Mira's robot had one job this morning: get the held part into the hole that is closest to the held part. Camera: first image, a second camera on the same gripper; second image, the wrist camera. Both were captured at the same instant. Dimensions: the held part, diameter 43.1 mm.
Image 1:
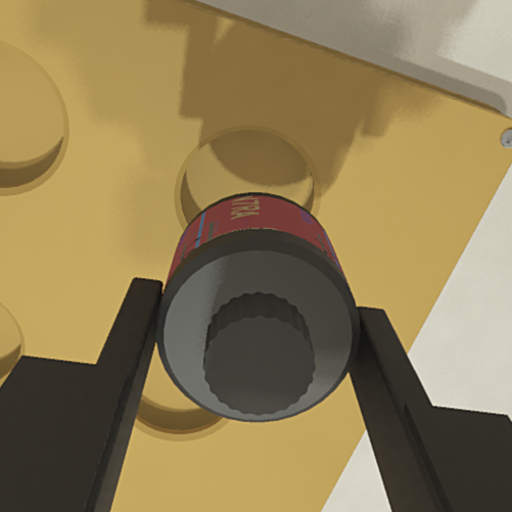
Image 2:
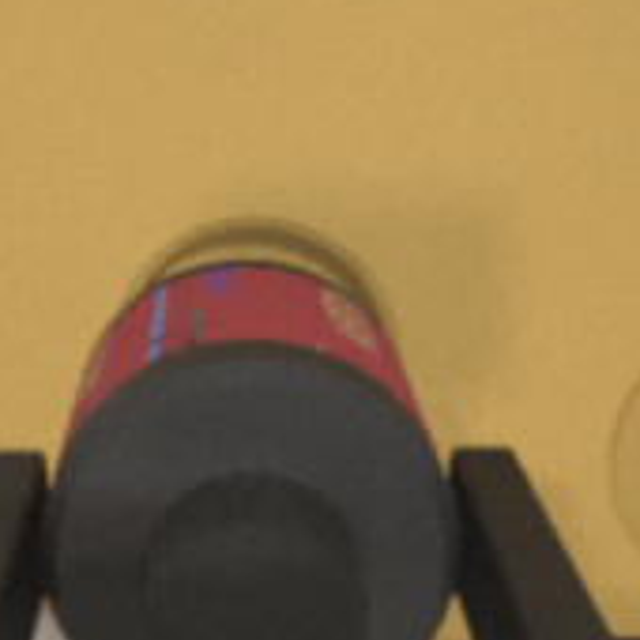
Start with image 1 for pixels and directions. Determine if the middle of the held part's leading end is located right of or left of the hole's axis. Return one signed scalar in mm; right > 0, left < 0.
-1.0

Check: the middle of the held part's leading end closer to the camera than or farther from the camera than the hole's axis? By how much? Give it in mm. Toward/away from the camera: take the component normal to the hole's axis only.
farther, 2.6 mm

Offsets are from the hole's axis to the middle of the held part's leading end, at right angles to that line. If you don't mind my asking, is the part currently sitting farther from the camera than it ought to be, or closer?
farther

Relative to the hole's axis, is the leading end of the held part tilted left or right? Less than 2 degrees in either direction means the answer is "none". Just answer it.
none

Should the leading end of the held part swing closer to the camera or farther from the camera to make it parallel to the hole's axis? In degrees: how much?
closer, 7 degrees

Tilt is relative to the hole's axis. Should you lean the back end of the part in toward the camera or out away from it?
away
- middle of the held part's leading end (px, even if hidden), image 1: (254, 269)
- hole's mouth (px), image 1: (247, 199)
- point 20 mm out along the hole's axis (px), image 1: (251, 222)
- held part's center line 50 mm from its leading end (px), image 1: (258, 355)
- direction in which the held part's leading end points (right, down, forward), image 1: [0.01, -0.39, 0.92]
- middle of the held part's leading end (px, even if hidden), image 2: (243, 418)
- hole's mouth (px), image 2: (253, 365)
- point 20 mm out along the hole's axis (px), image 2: (248, 393)
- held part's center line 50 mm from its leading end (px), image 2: (251, 600)
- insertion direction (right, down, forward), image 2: [0.07, -0.29, 0.96]
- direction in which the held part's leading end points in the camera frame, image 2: [0.01, -0.39, 0.92]
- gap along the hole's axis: 45.9 mm
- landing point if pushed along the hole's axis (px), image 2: (254, 349)
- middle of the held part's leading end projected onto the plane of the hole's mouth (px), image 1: (245, 206)

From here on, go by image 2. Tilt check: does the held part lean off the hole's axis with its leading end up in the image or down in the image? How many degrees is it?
up, 6 degrees

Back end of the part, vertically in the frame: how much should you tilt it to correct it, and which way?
6°, up
